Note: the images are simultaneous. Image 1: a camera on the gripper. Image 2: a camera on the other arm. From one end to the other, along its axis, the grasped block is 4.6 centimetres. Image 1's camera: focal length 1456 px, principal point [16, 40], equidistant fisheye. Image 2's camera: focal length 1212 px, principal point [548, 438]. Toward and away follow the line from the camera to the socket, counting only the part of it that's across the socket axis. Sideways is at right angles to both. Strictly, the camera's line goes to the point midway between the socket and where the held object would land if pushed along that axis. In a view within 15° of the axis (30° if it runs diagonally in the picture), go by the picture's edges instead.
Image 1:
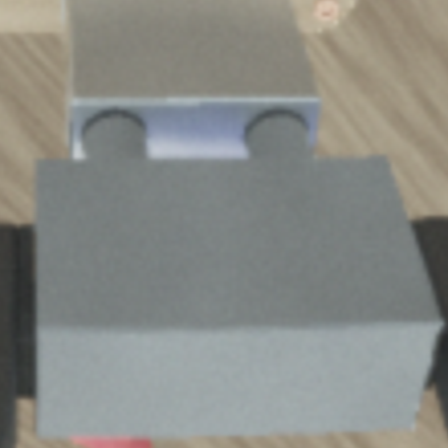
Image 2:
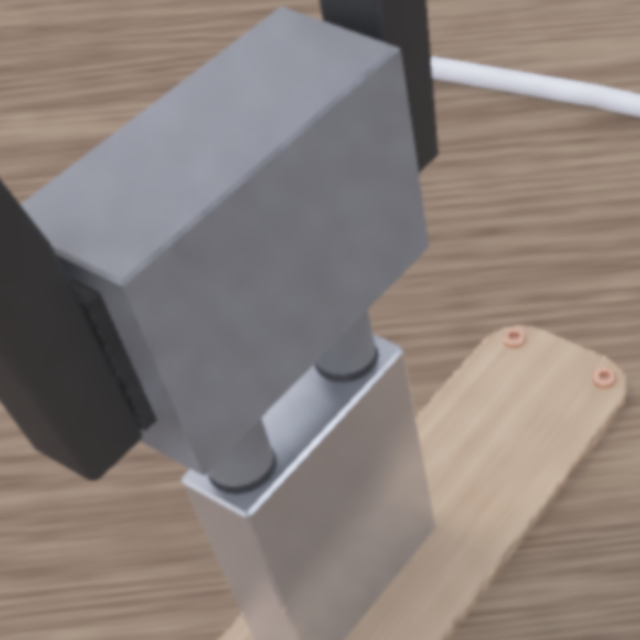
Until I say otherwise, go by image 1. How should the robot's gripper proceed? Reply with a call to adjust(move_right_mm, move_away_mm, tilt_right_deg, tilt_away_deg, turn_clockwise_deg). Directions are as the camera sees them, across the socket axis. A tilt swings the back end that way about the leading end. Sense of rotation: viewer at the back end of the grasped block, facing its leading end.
adjust(0.0, 0.0, 0, 0, 0)

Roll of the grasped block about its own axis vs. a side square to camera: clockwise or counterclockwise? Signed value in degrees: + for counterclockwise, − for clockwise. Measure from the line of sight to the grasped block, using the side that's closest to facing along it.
-12

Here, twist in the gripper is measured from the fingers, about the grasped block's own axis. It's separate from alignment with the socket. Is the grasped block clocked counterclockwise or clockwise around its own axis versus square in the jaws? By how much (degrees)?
0°
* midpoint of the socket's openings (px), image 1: [195, 136]
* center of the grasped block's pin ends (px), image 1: [196, 139]
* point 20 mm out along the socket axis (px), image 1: [211, 231]
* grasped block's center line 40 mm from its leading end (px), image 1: [230, 348]
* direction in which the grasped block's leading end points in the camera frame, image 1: [0.00, -0.54, 0.84]
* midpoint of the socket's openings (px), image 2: [296, 410]
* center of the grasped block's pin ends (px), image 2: [294, 406]
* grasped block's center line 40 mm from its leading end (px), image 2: [223, 172]
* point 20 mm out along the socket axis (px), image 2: [264, 306]
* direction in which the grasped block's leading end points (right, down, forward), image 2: [0.03, 0.62, 0.78]
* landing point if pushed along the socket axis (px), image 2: [296, 410]
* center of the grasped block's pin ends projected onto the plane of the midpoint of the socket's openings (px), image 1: [195, 136]
